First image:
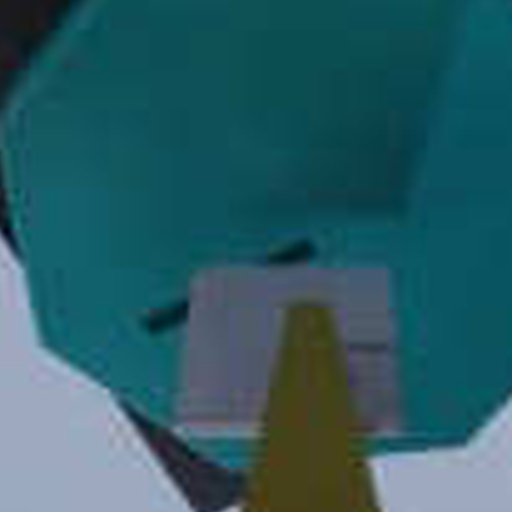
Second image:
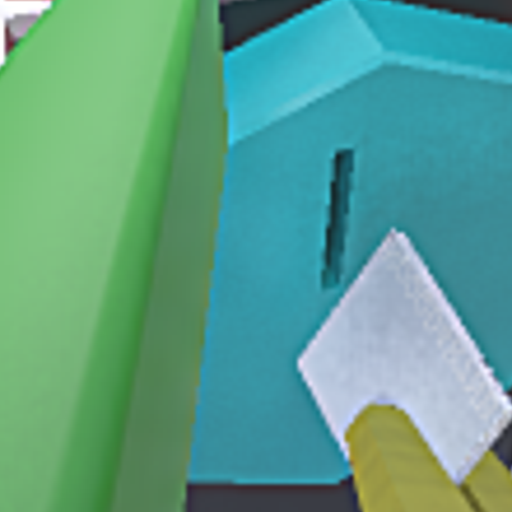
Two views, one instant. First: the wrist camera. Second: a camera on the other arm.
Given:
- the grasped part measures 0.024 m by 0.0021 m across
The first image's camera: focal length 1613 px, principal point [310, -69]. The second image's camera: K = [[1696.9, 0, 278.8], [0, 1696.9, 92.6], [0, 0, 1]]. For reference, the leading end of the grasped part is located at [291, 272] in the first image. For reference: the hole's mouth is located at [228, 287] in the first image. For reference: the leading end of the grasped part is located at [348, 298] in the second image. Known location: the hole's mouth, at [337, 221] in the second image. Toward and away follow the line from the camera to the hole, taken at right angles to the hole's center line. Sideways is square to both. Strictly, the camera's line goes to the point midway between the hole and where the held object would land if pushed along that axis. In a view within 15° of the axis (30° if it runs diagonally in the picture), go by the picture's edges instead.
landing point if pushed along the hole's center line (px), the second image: [334, 273]
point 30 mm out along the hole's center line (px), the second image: [435, 386]
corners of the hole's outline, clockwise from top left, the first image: [140, 320], [307, 237], [318, 254], [151, 337]
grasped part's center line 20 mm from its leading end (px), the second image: [412, 408]

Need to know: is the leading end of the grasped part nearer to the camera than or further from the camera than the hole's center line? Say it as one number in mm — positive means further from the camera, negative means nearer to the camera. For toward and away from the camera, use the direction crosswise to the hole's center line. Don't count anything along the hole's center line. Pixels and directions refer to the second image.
8.8
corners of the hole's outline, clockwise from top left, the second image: [334, 151], [355, 147], [339, 286], [320, 291]

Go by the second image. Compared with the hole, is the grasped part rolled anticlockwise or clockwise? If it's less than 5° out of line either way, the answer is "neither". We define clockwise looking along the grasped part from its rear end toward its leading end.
clockwise

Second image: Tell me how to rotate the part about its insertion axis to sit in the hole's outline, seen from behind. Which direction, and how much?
Counterclockwise, 29 degrees

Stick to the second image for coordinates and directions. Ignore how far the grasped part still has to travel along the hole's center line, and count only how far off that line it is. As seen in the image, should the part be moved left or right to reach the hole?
Right

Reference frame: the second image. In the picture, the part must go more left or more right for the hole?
More right
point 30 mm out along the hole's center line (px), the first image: [215, 431]
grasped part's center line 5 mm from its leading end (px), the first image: [291, 293]
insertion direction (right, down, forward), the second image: [-0.36, -0.59, 0.72]
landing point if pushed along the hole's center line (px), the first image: [292, 252]

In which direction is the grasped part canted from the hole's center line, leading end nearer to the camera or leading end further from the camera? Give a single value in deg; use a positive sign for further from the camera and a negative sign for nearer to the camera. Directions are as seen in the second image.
0
